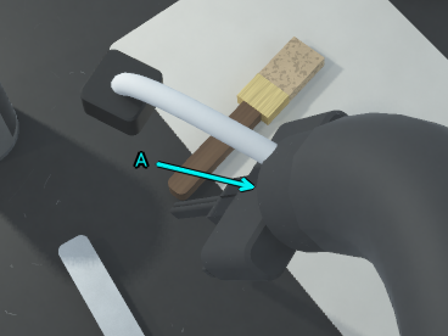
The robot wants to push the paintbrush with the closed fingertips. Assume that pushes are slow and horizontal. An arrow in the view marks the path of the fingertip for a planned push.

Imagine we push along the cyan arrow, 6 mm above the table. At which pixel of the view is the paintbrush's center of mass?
(251, 111)

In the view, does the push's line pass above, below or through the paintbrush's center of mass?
Below it

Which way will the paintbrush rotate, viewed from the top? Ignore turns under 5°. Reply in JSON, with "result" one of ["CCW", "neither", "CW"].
{"result": "CCW"}
